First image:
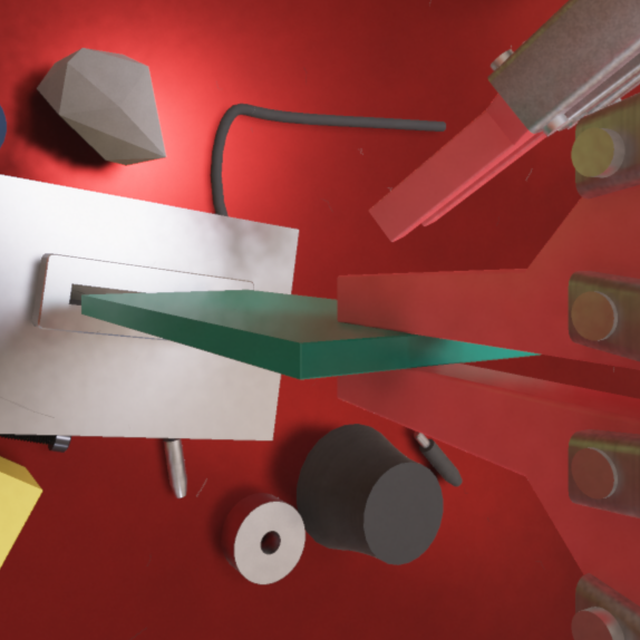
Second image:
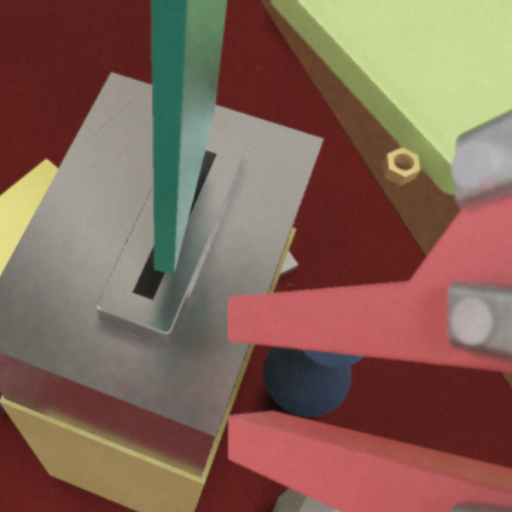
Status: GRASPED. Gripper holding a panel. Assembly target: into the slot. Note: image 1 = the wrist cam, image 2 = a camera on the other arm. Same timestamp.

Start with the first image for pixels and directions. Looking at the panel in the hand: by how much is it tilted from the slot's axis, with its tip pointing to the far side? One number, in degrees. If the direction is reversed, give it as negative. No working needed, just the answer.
-0.9

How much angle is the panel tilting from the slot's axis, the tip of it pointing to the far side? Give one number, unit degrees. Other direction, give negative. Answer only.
-0.9

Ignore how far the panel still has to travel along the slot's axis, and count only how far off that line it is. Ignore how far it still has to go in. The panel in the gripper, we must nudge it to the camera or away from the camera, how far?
Away from the camera, 1.2 mm.

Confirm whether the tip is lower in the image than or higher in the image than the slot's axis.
higher

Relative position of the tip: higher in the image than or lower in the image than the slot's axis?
higher

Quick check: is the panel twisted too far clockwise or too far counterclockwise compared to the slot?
counterclockwise

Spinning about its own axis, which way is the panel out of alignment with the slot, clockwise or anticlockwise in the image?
It's out anticlockwise.
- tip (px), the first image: [169, 301]
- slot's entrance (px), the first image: [154, 303]
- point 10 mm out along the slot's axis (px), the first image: [168, 306]
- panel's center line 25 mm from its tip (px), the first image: [214, 309]
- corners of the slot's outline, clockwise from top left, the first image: [71, 283], [231, 302], [228, 321], [68, 304]
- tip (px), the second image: [185, 189]
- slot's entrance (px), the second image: [176, 219]
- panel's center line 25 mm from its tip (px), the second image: [190, 118]
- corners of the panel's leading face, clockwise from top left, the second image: [196, 112], [214, 115], [174, 274], [154, 270]
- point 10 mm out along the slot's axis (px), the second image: [177, 197]
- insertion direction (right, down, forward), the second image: [0.00, 0.43, 0.91]
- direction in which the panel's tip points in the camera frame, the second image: [0.01, 0.41, 0.91]
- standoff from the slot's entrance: 12.6 mm
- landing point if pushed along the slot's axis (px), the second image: [183, 218]
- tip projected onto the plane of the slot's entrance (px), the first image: [150, 297]
